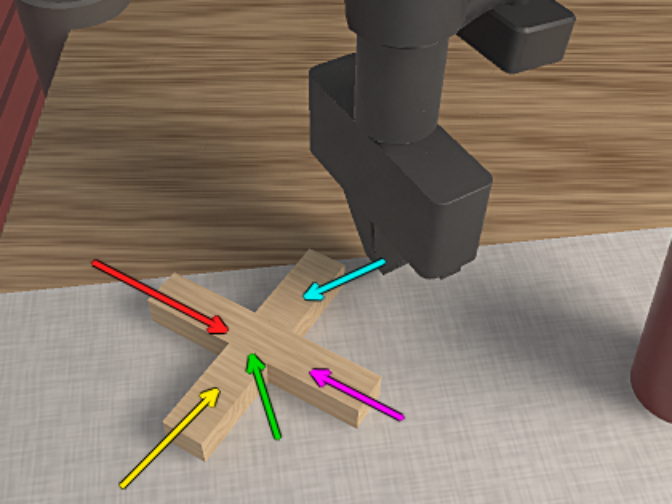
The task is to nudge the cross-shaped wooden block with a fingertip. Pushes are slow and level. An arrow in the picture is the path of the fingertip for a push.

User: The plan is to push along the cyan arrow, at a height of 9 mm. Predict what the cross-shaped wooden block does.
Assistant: It slides, and turns counterclockwise by about 10° (seen from above).
